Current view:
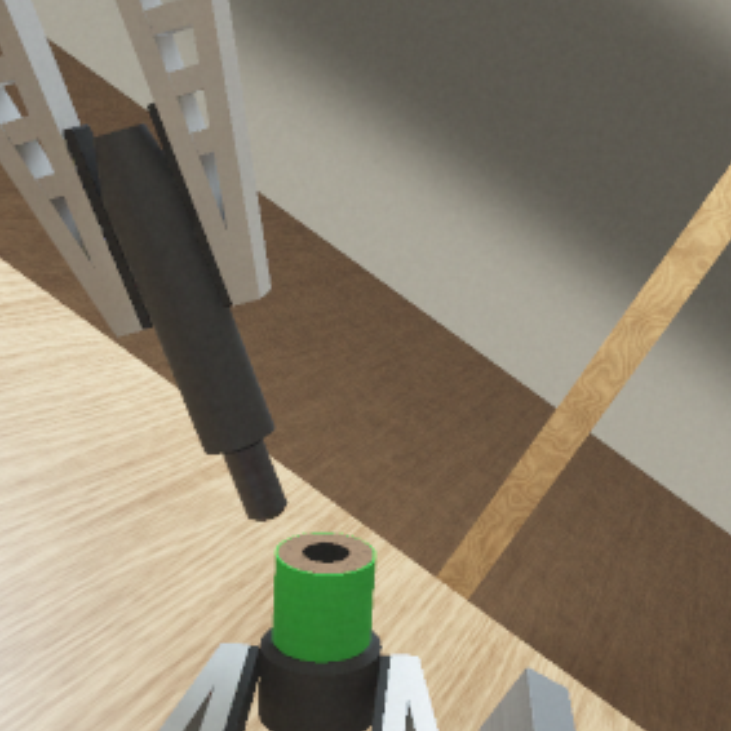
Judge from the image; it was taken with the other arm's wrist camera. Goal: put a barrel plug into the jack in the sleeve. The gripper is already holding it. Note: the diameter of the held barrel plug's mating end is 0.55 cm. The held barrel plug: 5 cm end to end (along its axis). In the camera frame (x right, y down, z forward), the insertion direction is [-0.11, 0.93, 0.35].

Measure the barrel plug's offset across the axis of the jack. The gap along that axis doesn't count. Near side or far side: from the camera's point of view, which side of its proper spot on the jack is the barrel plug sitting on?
Far side

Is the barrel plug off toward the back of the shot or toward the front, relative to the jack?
Toward the back

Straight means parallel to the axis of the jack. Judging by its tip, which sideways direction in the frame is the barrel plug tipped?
Right

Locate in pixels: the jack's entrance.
(326, 552)

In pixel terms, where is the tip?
(269, 515)

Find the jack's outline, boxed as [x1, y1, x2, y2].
[302, 542, 349, 563]

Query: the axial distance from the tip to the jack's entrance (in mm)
0.9 mm

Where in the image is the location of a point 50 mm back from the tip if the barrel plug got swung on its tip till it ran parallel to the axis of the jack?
(281, 118)

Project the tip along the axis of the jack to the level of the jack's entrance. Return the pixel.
(269, 521)
